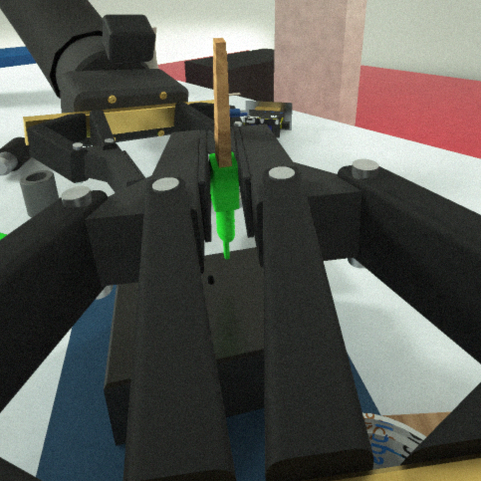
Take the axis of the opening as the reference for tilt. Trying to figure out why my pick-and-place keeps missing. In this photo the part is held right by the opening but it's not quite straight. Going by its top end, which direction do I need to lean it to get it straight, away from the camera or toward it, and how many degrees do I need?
Away from the camera, 8°
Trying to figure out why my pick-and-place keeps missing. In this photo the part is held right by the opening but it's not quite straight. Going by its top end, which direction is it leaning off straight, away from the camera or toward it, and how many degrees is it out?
Toward the camera, 8°
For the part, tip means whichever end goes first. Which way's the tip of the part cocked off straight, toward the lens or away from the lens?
Away
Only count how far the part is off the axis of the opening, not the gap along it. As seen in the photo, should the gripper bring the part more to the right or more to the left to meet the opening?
It should bring it more to the left.
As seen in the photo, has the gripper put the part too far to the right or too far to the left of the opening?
It has put it too far to the right.
